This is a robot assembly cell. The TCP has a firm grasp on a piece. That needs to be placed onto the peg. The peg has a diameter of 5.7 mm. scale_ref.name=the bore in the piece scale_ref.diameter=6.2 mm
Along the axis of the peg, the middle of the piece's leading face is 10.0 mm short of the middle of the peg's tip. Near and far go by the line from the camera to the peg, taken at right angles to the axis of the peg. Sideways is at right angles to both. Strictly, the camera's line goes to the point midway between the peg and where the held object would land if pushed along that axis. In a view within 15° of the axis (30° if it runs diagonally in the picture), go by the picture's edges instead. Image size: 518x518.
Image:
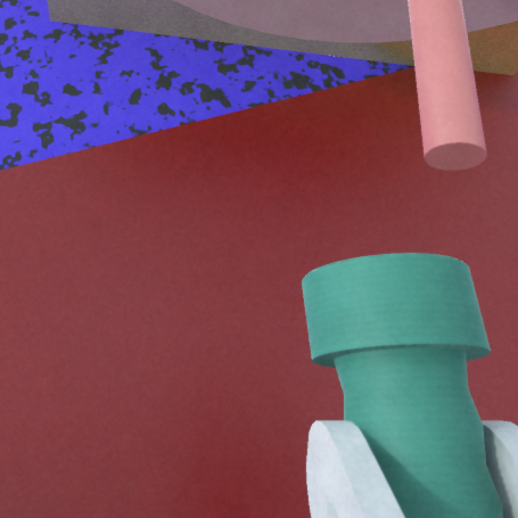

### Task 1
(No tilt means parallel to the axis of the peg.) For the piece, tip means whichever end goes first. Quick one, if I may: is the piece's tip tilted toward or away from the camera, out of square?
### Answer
Toward
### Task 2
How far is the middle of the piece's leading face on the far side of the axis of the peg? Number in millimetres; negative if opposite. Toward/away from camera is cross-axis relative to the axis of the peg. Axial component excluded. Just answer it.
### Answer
+7
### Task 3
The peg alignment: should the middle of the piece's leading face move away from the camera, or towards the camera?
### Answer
towards
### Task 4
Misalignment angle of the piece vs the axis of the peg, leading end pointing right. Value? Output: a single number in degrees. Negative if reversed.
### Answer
-7
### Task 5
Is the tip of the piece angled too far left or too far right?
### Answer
Too far left
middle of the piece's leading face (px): (381, 274)
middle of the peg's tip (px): (455, 156)
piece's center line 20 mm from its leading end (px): (423, 491)
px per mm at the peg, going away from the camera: 4.8
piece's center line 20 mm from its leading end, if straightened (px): (394, 488)
